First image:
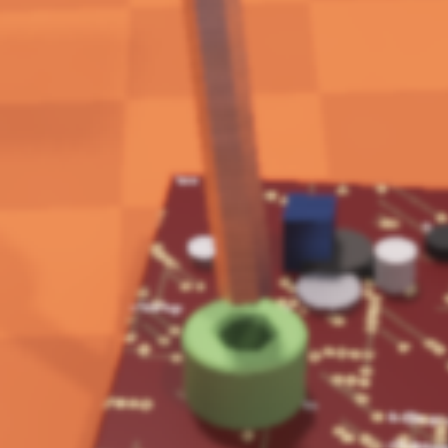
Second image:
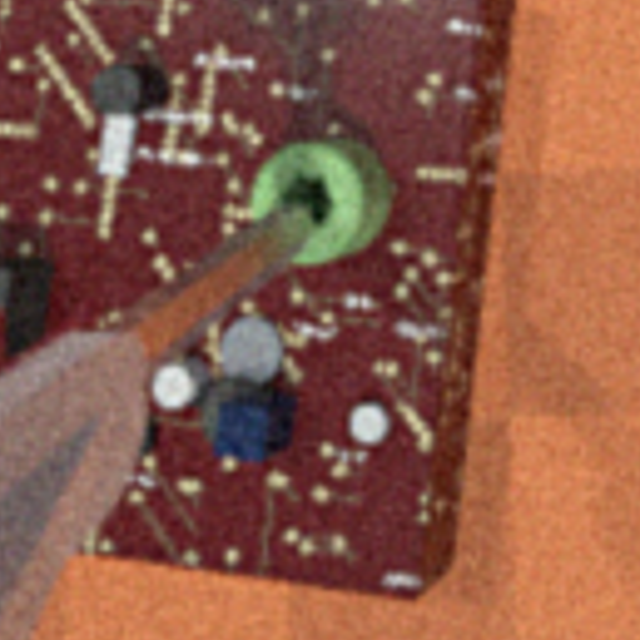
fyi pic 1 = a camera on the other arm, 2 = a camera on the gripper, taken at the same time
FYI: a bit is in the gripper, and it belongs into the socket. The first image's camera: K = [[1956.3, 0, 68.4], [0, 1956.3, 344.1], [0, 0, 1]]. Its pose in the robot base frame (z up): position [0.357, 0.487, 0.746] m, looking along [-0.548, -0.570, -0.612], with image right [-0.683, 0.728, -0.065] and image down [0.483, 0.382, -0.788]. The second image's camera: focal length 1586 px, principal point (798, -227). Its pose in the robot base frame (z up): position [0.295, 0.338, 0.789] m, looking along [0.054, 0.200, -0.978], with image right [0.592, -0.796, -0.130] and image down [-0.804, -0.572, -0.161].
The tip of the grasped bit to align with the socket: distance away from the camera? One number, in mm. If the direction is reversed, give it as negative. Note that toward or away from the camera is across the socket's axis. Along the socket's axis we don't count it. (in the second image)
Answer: -1

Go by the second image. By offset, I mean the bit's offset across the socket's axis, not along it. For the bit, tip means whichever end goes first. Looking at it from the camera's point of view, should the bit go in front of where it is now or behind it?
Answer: front

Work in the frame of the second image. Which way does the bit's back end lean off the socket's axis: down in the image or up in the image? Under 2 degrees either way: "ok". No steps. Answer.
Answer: down

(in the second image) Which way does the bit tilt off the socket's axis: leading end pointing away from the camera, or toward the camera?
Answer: away

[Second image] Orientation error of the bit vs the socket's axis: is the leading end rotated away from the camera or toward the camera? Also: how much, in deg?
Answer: away, 4 degrees

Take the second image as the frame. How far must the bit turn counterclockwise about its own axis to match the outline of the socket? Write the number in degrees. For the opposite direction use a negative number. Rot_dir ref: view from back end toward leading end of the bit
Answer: -6

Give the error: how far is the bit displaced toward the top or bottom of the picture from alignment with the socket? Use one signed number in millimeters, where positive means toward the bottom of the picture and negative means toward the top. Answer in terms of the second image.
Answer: +2 mm

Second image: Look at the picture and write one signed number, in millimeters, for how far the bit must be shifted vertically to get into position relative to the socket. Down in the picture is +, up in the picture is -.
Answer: -2 mm
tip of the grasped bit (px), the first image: (246, 295)
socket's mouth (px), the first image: (244, 331)
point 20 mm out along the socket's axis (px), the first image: (242, 163)
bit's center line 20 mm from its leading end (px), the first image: (224, 112)
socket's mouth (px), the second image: (305, 203)
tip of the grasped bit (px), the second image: (290, 227)
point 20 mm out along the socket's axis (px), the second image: (212, 226)
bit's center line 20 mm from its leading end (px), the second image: (213, 286)
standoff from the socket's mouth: 3 mm
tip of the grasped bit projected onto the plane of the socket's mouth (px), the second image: (303, 224)
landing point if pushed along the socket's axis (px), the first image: (246, 319)
